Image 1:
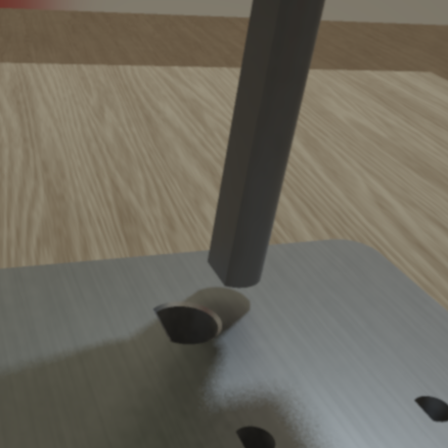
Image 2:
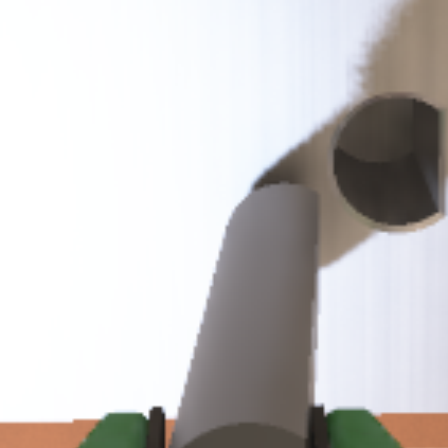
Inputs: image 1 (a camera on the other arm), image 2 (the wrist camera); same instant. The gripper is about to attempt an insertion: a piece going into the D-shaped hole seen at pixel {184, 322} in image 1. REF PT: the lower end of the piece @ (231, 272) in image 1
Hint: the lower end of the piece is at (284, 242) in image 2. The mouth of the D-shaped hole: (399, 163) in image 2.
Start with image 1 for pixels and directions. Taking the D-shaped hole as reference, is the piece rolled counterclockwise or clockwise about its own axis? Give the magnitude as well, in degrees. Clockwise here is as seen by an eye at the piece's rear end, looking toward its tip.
Clockwise, 1 degree
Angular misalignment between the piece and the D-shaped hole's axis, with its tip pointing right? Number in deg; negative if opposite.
-2
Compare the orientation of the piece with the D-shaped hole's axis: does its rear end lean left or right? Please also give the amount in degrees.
Right, 2 degrees
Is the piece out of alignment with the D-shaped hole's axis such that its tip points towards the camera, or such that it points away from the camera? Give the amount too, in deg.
Towards, 1 degree
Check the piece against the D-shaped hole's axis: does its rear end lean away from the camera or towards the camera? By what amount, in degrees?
Away, 1 degree
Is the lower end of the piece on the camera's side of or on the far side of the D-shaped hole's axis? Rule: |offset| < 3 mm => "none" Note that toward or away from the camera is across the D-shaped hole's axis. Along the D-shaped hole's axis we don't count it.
Far side
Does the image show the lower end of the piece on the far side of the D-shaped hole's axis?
Yes
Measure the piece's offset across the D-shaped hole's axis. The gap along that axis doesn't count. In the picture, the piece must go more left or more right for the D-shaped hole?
More left
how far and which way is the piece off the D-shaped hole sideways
11.8 mm right
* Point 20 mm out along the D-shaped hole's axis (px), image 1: (191, 260)
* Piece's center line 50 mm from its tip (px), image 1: (265, 100)
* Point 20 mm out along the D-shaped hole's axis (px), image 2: (410, 192)
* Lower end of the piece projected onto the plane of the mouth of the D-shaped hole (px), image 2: (284, 227)
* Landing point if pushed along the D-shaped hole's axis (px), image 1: (227, 298)
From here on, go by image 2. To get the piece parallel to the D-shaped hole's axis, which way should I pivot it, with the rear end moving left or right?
Right
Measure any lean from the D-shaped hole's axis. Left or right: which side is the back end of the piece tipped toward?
Left
